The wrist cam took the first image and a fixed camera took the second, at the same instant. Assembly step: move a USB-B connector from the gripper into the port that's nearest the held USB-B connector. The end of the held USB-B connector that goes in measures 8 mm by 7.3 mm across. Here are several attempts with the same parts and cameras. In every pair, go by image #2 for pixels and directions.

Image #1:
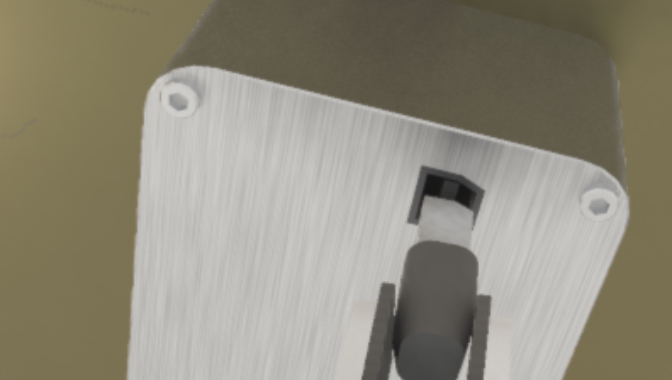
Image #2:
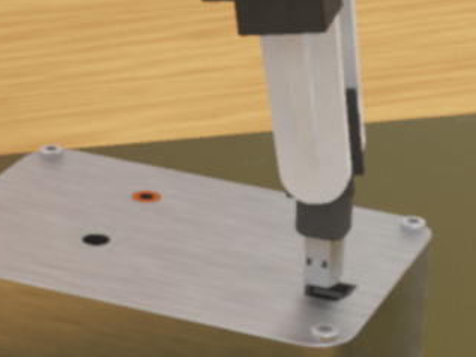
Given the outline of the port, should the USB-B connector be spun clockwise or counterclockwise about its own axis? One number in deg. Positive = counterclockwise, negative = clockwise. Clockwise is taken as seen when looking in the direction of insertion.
-2
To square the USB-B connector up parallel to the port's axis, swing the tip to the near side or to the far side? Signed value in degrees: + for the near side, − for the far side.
2
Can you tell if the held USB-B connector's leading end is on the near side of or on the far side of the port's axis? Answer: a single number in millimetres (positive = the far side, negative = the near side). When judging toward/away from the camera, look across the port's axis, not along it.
0.2
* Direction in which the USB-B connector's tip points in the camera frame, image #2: [-0.04, 0.90, 0.44]
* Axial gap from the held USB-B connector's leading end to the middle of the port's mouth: 2.4 mm

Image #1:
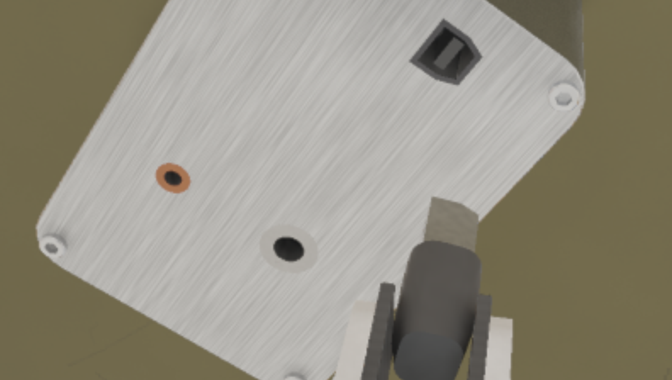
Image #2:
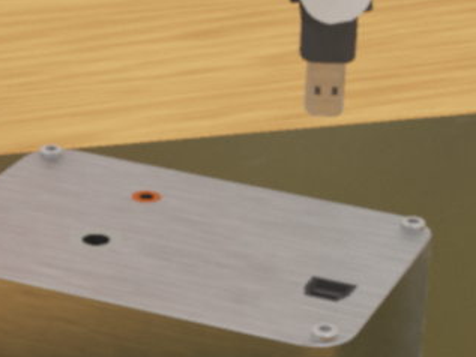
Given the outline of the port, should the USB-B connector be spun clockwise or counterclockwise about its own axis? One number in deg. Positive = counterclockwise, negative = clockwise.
-22
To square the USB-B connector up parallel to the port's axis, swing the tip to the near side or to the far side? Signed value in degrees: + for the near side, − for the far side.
0
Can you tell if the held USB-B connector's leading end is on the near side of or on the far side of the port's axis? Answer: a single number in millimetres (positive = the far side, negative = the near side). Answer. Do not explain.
-5.7
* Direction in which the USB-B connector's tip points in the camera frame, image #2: [-0.05, 0.91, 0.41]
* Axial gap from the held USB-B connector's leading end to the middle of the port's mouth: 44.1 mm
